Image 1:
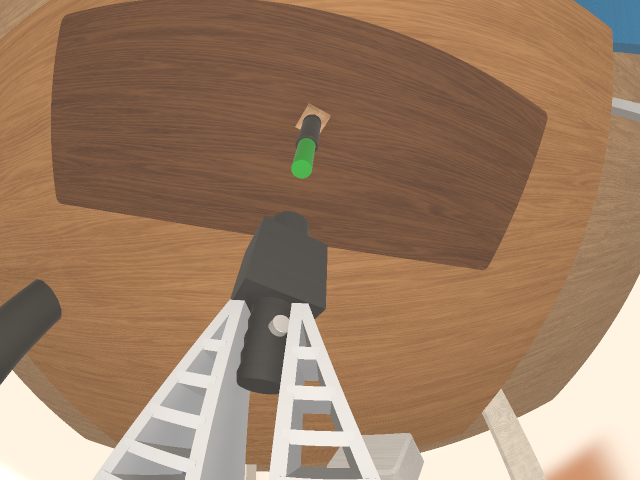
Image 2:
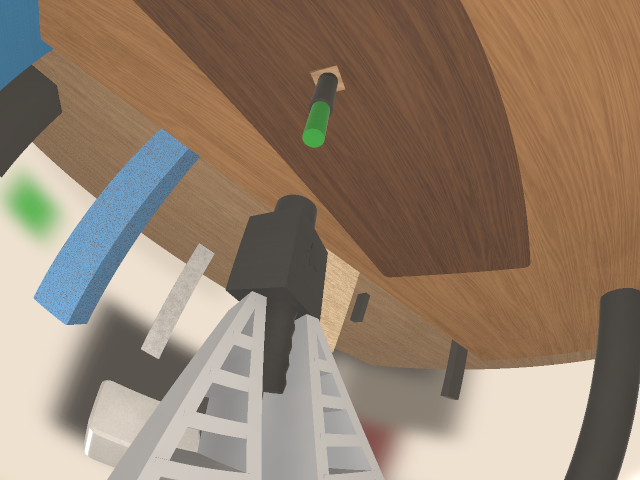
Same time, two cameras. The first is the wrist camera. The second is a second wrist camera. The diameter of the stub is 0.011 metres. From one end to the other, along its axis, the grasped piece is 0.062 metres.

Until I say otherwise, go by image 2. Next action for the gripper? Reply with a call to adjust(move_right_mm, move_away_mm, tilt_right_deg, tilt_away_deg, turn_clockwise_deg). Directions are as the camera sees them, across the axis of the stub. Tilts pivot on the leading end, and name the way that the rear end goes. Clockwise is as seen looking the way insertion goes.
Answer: adjust(0.0, 0.0, 0, 0, 0)
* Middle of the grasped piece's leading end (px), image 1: (289, 226)
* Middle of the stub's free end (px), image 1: (301, 169)
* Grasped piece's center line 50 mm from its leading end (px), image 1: (267, 345)
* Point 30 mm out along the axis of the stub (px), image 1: (295, 199)
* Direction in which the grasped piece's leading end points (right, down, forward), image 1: [0.04, -0.66, 0.75]
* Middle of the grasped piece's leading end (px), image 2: (296, 209)
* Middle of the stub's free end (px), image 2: (313, 138)
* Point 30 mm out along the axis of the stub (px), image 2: (304, 176)
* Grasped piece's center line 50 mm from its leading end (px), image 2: (267, 346)
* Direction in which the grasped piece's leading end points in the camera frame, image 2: [0.11, -0.79, 0.61]
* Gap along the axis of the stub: 49.2 mm
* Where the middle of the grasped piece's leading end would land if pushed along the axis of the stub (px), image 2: (313, 138)
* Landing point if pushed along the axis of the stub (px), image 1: (301, 169)
